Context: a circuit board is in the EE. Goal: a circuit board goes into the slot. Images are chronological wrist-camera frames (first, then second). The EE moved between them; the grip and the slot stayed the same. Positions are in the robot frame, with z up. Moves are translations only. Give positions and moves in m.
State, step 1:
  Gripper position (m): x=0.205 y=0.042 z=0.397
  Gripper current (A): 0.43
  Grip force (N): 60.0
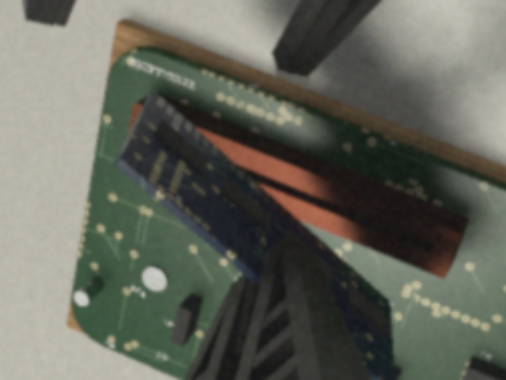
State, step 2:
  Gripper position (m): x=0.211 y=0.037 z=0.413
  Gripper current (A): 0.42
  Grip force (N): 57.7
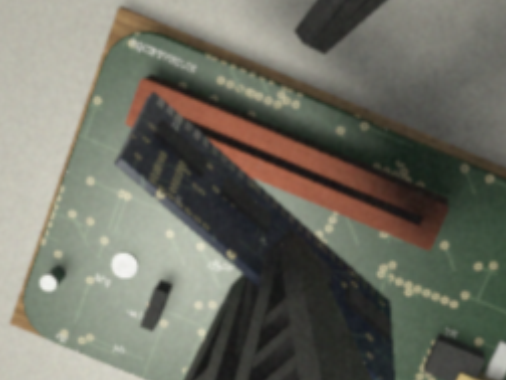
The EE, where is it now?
x=0.211 y=0.037 z=0.413
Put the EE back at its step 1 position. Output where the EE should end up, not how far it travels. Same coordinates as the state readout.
x=0.205 y=0.042 z=0.397
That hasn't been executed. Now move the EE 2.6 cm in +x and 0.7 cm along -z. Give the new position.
x=0.237 y=0.037 z=0.406
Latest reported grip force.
57.7 N
